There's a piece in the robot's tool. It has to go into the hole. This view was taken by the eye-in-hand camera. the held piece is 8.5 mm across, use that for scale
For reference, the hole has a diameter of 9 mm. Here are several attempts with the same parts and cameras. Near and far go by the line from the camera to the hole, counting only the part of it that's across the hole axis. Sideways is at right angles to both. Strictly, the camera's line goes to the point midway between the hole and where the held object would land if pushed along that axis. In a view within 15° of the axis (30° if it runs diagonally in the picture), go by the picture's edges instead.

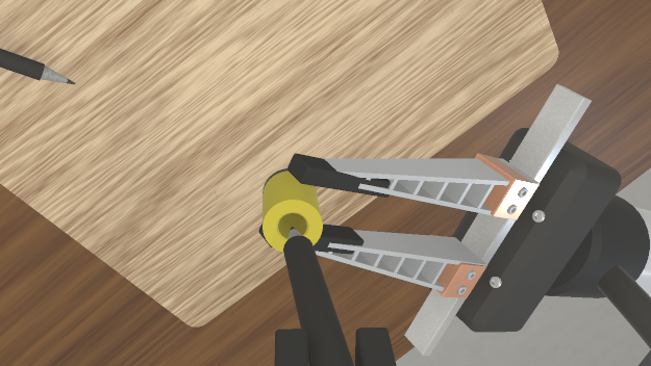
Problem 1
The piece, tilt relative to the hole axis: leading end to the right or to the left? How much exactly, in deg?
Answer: 4 degrees left
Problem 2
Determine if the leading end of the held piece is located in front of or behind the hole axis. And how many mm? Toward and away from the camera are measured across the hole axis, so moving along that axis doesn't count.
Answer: 0.2 mm in front
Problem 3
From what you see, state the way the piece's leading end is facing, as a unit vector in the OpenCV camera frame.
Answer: [-0.08, -0.34, 0.94]

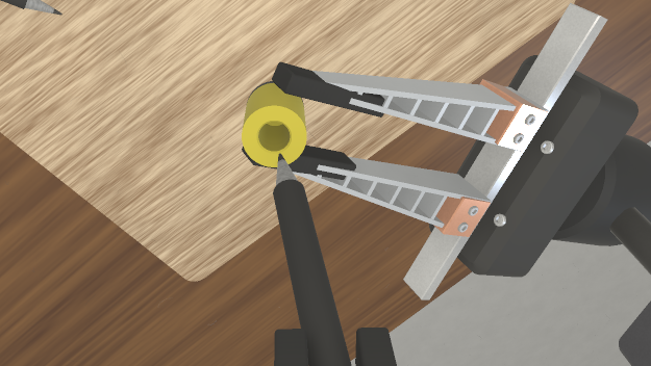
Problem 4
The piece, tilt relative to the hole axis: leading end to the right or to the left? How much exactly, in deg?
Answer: 9 degrees left
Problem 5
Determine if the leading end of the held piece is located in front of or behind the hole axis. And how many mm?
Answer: 4.9 mm behind
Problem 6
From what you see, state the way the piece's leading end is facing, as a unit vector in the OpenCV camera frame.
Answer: [-0.13, -0.66, 0.74]

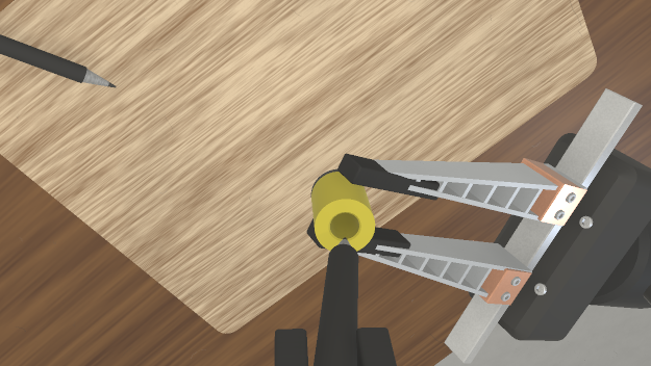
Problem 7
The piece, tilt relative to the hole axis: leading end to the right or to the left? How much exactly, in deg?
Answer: 5 degrees right
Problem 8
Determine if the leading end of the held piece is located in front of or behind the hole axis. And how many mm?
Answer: 3.8 mm behind
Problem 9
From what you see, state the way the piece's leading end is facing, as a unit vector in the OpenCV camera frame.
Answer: [0.13, -0.29, 0.95]

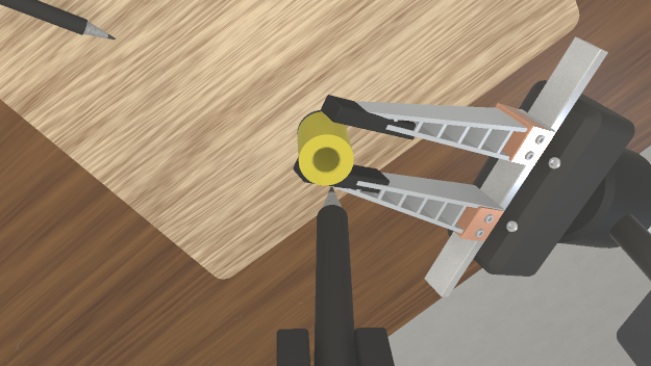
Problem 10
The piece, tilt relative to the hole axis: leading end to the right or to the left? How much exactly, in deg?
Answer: 4 degrees right
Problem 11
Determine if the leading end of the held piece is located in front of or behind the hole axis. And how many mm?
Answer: 2.0 mm in front
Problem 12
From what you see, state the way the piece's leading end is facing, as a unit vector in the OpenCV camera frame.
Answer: [0.07, -0.52, 0.85]

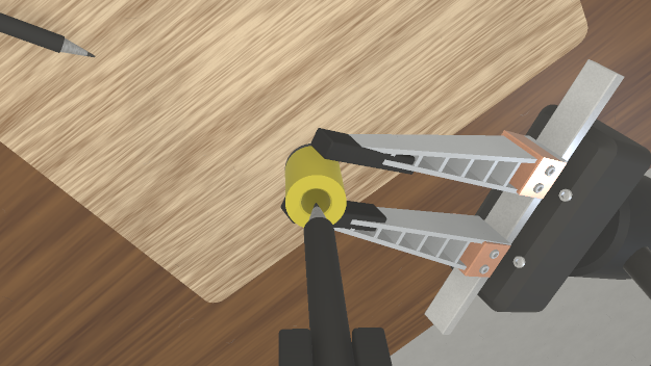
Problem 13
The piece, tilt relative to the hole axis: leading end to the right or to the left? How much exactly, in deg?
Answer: 0 degrees
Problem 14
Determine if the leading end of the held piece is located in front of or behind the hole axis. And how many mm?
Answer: 0.0 mm
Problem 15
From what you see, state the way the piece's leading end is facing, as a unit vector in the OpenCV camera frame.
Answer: [0.01, -0.45, 0.89]

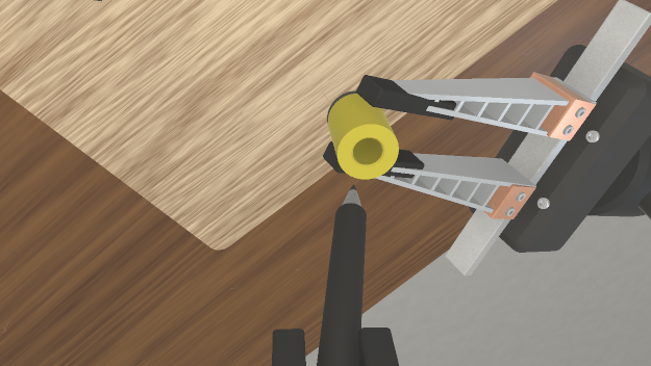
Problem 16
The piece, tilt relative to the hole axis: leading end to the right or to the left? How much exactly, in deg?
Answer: 10 degrees right
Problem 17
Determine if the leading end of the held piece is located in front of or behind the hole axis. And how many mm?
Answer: 5.2 mm behind
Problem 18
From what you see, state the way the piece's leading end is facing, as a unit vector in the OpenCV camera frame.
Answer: [0.15, -0.53, 0.84]

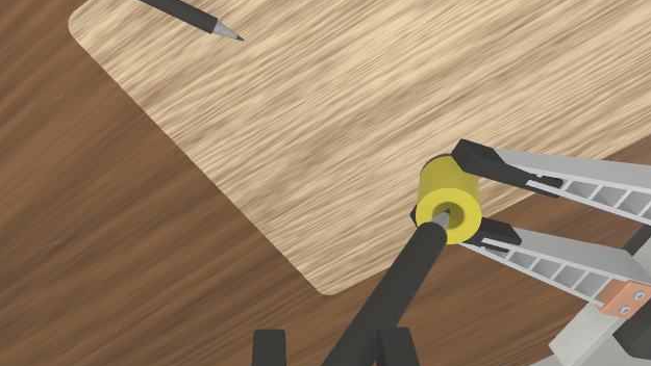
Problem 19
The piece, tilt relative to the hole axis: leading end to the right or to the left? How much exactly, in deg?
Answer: 15 degrees right
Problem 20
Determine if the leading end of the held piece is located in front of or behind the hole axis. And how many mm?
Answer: 2.4 mm in front
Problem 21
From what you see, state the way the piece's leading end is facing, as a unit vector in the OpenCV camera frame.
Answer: [0.48, -0.42, 0.77]

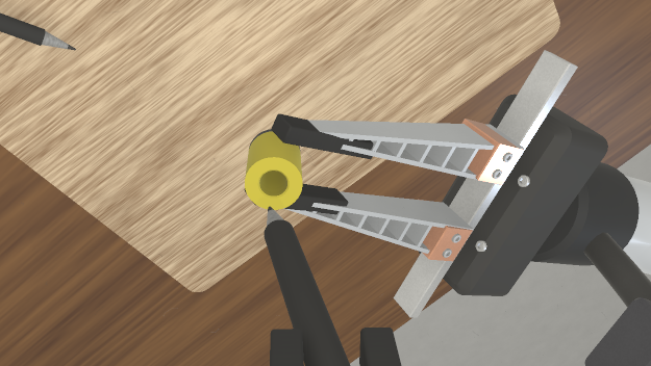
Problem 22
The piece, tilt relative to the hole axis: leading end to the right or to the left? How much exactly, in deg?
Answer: 10 degrees left
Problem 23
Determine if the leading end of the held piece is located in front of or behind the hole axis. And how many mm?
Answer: 1.6 mm behind
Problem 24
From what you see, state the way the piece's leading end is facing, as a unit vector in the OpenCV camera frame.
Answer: [-0.16, -0.43, 0.89]
